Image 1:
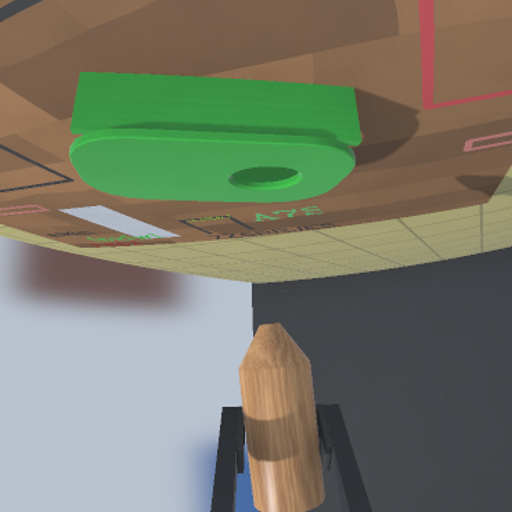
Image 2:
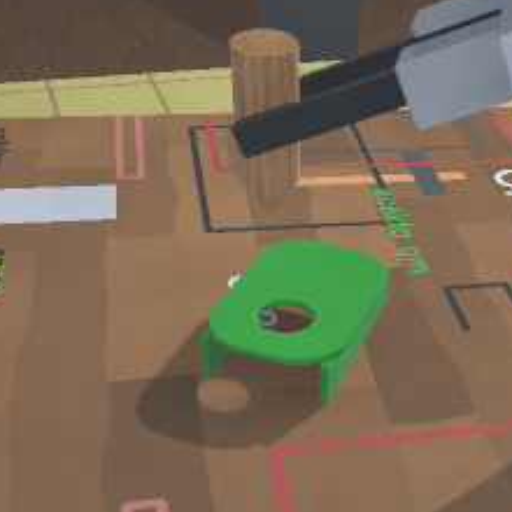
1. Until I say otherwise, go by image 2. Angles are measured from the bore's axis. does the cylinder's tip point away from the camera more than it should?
yes

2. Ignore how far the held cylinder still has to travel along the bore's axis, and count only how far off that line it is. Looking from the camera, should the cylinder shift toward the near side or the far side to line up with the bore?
Near side

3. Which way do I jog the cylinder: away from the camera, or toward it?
toward

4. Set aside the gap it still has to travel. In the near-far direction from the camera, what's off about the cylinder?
It's too far from the camera.

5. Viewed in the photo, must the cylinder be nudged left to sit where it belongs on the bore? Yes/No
No

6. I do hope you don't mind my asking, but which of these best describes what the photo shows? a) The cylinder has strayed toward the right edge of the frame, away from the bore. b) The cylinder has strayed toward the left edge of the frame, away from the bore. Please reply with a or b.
b

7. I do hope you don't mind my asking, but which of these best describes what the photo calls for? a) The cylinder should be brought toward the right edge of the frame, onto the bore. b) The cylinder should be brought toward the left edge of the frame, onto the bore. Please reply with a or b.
a
